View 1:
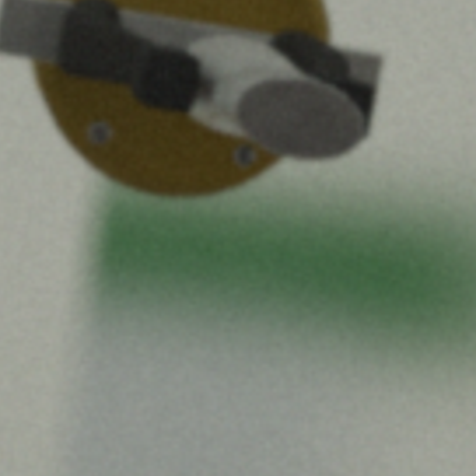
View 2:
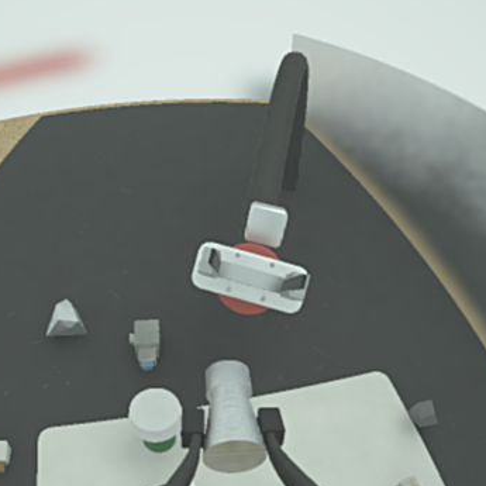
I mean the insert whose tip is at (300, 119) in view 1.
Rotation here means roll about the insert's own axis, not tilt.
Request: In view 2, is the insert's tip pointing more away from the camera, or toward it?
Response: away

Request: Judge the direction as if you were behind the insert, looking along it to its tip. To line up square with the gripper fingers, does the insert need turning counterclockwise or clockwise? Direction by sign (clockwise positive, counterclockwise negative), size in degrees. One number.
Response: 5
